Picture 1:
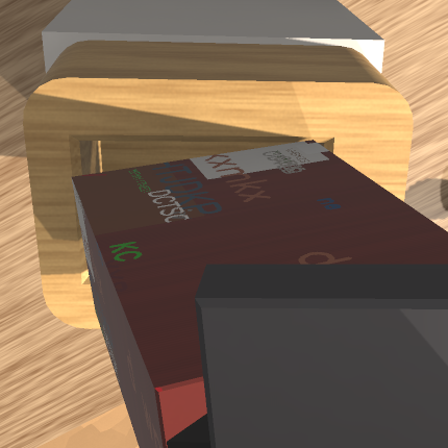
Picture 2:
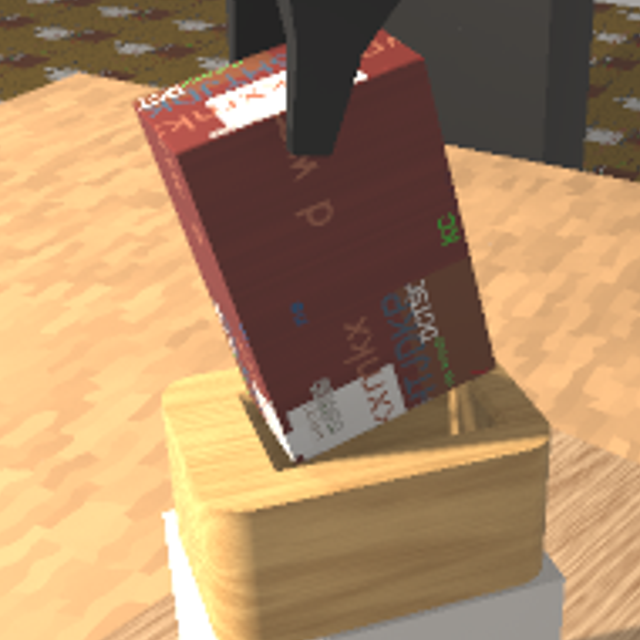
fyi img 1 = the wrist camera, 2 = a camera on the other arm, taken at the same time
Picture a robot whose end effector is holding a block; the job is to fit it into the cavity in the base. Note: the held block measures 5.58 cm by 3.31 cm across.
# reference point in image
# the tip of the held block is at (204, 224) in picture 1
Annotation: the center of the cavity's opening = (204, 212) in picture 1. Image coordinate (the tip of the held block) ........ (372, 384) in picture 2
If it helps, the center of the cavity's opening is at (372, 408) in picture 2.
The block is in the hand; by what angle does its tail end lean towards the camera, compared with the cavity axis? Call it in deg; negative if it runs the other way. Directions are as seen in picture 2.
+6
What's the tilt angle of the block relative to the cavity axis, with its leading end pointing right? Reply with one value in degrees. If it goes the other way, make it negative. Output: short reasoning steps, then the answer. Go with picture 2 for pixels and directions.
Leading end at (372, 384)
50 mm back along its center line: (319, 217)
If it were straight, that would be at (368, 201)
The difference has a component of 48.7 px left
At about 4.34 px/mm, that's 48.7 / 4.34 = 11.2 mm
Its tail end leans asin(11.2 / 50) = 13° that way, so its leading end points right
Answer: +13
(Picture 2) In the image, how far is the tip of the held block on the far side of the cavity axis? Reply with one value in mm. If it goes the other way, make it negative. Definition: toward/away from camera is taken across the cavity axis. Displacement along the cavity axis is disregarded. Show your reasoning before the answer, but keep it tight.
Picture 2: leading end at (372, 384), cavity at (372, 408)
Picture 1: leading end at (204, 224), cavity at (204, 212)
Let g be the gap along the axis, d the offset away from picture 2's camera, and s the offset to the right in picture 2
s ≈ 0.3 mm
In picture 2 it looks 6.2 mm out along the axis: 0.85 g + 0.53 d = 6.2
In picture 1 it looks 2.8 mm out along the axis: 0.39 g + 0.87 d - 0.32 s = 2.8
Solving: g = 7.2 mm, d = 0.1 mm
Answer: +0.1
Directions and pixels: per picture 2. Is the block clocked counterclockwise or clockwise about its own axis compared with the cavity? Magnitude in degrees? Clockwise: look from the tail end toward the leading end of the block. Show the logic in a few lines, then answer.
Across its leading end, its midline runs from (274, 430) to (466, 339)
Matched to the cavity, that would run from (271, 426) to (469, 343)
So it's rolled about 5° counterclockwise
Answer: Counterclockwise, 5°
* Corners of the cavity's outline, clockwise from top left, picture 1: (78, 143), (325, 145), (316, 274), (89, 277)
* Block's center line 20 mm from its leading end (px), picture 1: (229, 258)
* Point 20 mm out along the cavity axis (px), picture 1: (206, 248)
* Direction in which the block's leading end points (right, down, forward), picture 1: [-0.36, -0.41, 0.84]
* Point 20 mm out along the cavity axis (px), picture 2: (370, 340)
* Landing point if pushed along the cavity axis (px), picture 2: (373, 408)
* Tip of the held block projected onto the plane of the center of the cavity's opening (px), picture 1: (203, 212)
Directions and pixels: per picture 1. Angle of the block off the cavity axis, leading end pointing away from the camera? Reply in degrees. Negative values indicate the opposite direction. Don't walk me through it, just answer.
+2
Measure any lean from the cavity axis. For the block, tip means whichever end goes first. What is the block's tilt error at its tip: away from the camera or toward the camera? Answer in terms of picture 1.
The tip is off by 2° away from the camera.
